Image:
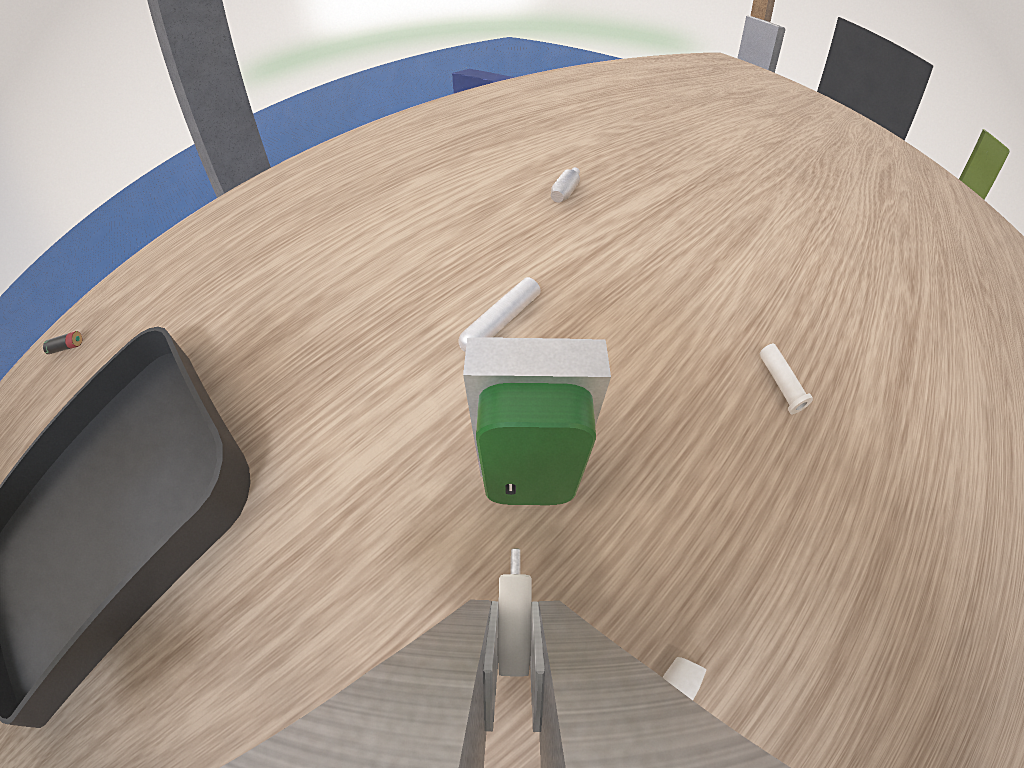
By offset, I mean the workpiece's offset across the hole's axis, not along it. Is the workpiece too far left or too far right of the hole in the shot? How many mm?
Right, 1.7 mm
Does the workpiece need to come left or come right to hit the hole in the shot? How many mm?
Left, 1.7 mm
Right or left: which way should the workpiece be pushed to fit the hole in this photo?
It should be pushed to the left.
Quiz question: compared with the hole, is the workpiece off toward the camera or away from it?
Toward it
